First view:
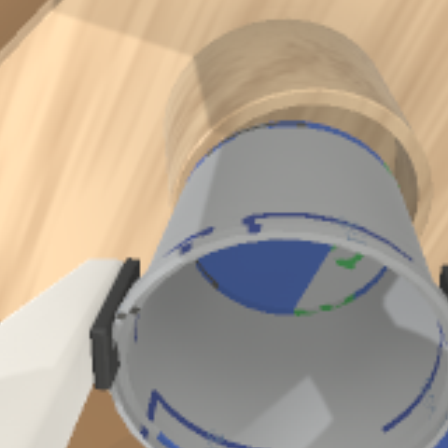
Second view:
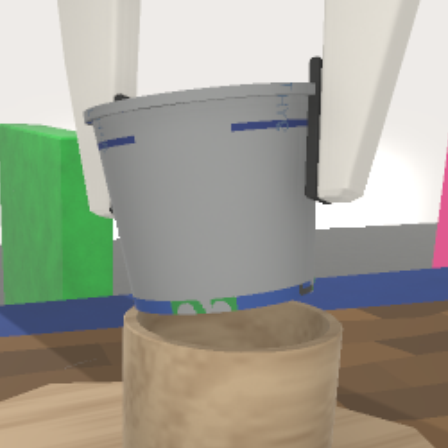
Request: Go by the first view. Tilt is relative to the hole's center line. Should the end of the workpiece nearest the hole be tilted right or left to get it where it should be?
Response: left
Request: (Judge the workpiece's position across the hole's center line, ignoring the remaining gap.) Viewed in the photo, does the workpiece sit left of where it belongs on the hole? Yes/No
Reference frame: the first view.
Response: Yes
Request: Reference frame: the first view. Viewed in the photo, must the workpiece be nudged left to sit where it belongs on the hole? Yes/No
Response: No
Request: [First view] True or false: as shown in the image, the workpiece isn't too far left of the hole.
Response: False
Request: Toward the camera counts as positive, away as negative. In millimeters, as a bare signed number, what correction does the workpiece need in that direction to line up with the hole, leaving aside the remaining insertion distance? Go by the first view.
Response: -1.4
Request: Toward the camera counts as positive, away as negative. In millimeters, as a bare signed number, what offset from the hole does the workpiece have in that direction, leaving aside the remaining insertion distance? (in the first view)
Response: 1.4
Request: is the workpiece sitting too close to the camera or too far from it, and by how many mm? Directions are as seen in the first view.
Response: too close to the camera, 1.4 mm
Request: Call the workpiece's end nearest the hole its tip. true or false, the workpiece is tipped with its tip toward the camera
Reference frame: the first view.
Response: false
